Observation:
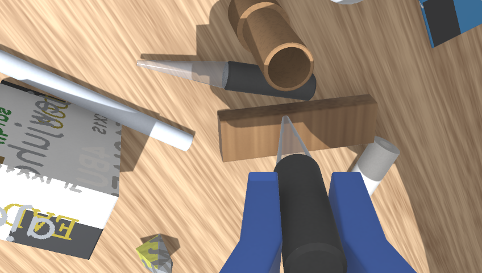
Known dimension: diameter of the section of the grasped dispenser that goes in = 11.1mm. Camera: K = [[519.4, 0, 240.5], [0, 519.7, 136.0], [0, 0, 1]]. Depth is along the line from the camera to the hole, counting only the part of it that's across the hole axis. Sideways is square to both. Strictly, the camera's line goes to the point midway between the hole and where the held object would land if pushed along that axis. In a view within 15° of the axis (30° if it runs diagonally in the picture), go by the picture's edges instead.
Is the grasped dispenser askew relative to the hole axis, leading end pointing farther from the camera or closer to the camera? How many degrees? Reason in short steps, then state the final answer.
Leading end at [285, 118]
50 mm back along its center line: [302, 202]
If it were straight, that would be at [337, 217]
The difference has a component of 27.2 px closer to the camera
At about 3.21 px/mm, that's 27.2 / 3.21 = 8.5 mm
Its tail end leans asin(8.5 / 50) = 10° that way, so its leading end points farther from the camera
Final answer: 10 degrees farther
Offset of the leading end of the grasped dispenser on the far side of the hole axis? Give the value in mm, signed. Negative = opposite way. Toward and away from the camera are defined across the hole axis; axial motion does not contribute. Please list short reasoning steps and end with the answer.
Leading end at [285, 118], hole at [289, 67]
Gap along the axis ≈ 2.5 mm
Pushed straight in, it lands at [283, 115]
Its miss has a component of 37.6 px farther from the camera
Scale that way ≈ 2.76 px/mm
Offset = 37.6 / 2.76 = 13.6 mm
Final answer: 13.6
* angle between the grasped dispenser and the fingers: 17 degrees
